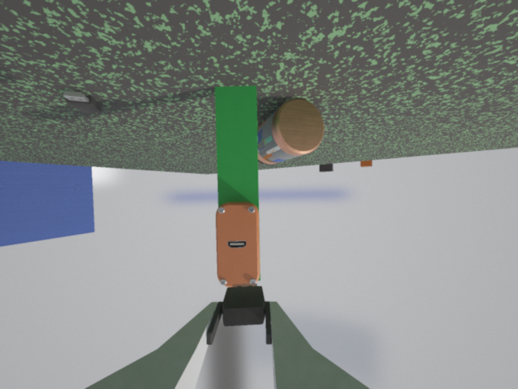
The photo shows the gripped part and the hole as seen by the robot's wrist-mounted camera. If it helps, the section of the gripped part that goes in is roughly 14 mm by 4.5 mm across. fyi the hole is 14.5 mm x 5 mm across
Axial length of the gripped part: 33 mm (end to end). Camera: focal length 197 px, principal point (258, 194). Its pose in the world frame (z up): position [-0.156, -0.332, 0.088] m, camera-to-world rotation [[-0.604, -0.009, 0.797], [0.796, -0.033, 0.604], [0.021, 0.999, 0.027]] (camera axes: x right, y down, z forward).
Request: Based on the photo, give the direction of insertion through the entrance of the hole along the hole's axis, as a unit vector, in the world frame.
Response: [0.79, 0.62, 0.00]

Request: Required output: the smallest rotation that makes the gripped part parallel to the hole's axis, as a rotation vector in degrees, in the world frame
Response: [-5, 6, 4]

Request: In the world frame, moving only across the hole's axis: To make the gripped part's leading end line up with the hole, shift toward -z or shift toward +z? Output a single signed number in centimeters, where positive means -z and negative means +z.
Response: 1.30

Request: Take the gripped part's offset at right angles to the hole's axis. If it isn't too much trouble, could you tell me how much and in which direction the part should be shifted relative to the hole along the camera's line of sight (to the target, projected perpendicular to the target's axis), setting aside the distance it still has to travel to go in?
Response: 9.3 mm toward the camera

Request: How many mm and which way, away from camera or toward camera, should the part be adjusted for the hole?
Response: 9.3 mm toward the camera.

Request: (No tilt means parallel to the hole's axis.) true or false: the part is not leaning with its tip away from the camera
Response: false

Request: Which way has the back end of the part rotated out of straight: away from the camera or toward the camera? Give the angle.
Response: Toward the camera, 9°

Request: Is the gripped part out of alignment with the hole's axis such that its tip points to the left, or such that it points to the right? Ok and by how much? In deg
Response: left, 2°

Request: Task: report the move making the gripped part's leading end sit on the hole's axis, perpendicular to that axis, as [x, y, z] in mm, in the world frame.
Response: [6.2, -7.9, -13.0]
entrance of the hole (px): (236, 244)
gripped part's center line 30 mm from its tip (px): (243, 312)
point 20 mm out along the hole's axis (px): (233, 252)
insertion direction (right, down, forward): [0.02, -0.03, 1.00]
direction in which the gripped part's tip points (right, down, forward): [-0.05, 0.11, 0.99]

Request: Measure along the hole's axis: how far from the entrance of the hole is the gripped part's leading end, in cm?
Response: Unclear at this size: about 3.00 to 4.70 cm. A closer look would help.
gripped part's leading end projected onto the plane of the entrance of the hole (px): (249, 260)
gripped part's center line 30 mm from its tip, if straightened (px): (238, 322)
